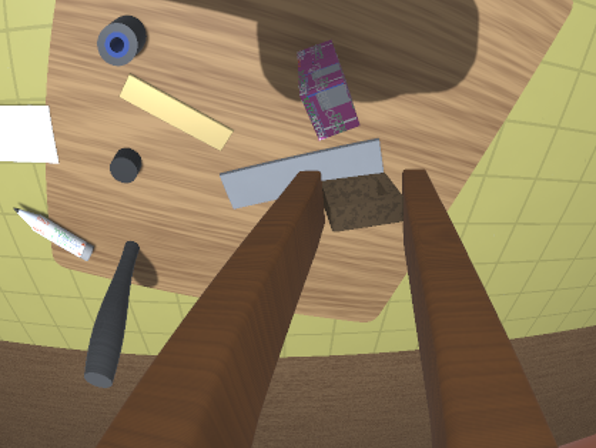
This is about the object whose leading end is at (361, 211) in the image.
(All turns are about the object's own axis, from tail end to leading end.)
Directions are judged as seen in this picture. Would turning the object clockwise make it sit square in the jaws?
yes
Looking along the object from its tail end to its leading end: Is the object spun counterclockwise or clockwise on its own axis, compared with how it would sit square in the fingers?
counterclockwise
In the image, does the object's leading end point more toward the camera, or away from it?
away
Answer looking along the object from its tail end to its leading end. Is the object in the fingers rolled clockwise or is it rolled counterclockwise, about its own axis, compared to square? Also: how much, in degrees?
counterclockwise, 16 degrees
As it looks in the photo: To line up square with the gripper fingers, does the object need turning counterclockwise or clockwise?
clockwise
